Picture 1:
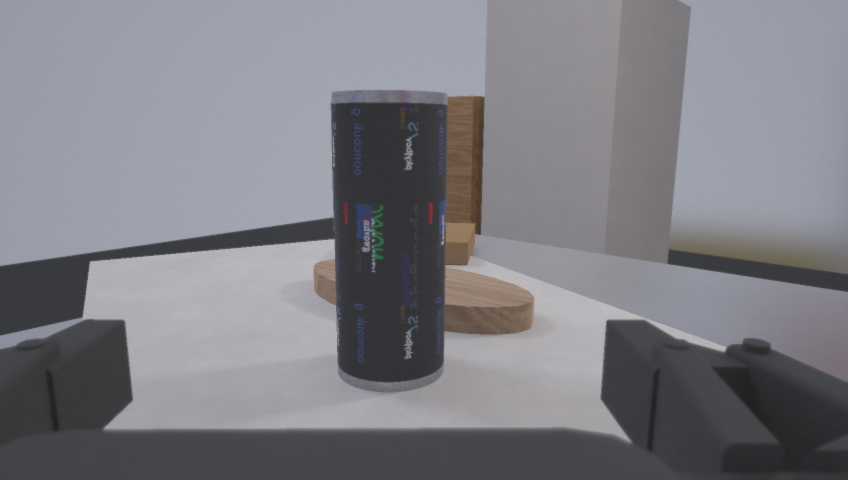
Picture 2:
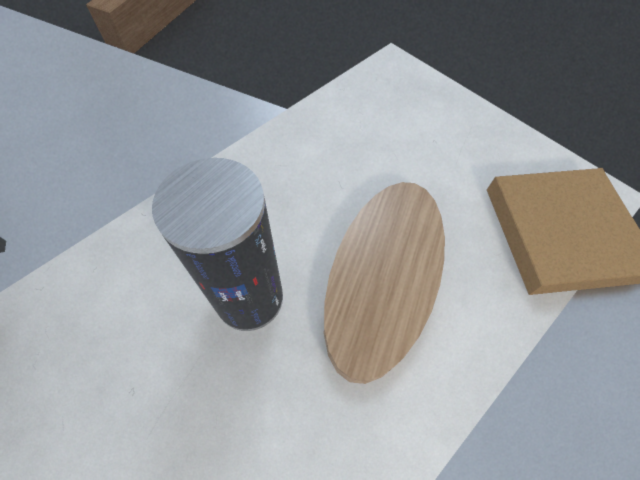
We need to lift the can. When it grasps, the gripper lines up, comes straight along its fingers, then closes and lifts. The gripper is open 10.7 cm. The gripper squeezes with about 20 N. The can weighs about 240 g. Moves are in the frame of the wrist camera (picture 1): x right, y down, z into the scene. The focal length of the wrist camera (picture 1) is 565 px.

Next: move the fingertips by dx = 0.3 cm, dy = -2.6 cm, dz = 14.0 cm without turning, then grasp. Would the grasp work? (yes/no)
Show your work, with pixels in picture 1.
Open fingertips: [290, 241] and [515, 242]
Their height above the table: 6.6 cm
Way in: clear.
The fingers overlap it by 2.3 cm from their tips.
Width at the pads: 5.1 cm
Once gripped, the pads press on it about 10° from head-on.
Weight: about 240 g
Center of mass: [390, 237]
The pads can hold that.
Answer: yes
